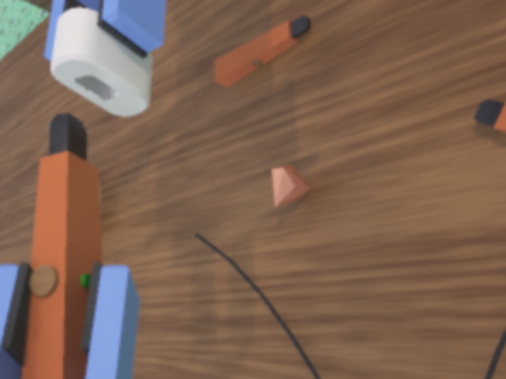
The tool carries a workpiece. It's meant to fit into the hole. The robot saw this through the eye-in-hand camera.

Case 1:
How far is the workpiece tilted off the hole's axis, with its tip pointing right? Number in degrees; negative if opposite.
-5.4
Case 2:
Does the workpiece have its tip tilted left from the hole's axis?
yes
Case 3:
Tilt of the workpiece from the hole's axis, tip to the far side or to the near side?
near side
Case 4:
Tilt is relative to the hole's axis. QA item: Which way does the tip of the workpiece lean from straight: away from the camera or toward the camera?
The tip leans 3.4° toward the camera.
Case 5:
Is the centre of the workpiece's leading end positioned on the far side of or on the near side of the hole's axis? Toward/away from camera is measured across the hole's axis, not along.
near side
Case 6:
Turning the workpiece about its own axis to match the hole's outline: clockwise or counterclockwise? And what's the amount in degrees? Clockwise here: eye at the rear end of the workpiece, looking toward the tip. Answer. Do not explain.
14.5 degrees counterclockwise
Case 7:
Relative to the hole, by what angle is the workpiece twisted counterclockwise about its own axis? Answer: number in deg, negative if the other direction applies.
-14.5
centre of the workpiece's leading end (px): x=70, y=119
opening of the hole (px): x=97, y=87
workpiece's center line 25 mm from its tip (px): x=69, y=210
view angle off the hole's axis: 54.9 degrees
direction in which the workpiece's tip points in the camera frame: [-0.06, -0.96, 0.27]
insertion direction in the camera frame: [0.01, -0.94, 0.35]
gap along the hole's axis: 14.1 mm
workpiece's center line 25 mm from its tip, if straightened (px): x=59, y=207
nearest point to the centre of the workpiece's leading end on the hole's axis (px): x=92, y=131
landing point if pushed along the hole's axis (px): x=76, y=74
